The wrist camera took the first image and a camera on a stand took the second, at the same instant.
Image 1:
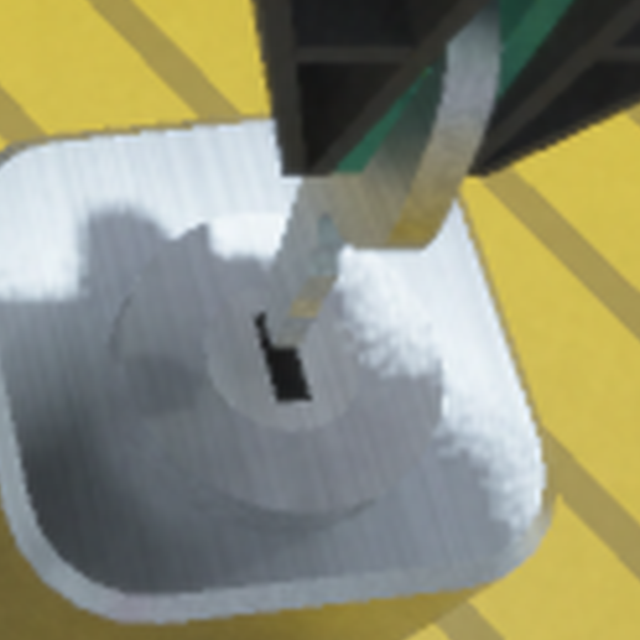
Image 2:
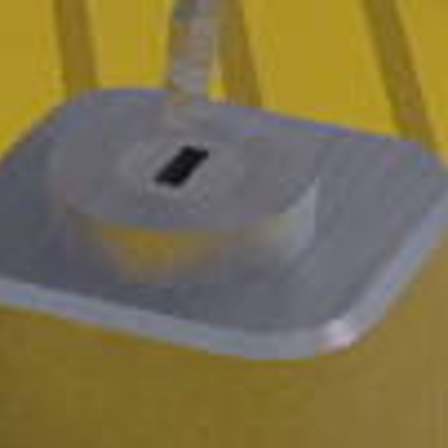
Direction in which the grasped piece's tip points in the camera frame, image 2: [-0.17, 0.90, 0.41]
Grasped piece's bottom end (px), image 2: (174, 125)
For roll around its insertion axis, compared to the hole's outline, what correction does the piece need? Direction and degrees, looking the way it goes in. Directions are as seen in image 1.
Counterclockwise 7°
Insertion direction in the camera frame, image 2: [0.01, 0.75, 0.66]
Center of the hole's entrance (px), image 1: (281, 356)
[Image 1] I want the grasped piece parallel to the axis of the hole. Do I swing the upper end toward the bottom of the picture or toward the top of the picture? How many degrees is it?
20° down
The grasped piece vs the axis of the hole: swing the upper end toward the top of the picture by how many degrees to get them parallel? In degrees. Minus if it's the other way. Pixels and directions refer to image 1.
-20
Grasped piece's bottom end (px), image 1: (284, 336)
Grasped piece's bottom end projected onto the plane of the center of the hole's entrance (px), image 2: (173, 163)
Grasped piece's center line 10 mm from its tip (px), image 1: (311, 257)
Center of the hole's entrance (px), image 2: (181, 166)
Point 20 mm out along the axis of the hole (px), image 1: (355, 266)
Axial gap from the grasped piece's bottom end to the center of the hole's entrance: 4.4 mm
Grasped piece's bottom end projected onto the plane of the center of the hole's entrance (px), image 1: (269, 355)
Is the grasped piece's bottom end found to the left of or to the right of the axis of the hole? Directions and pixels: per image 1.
Left
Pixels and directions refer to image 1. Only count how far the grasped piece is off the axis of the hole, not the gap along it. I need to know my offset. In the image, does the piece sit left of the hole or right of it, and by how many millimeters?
Left of it, 1.1 mm
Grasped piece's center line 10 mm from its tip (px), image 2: (191, 30)
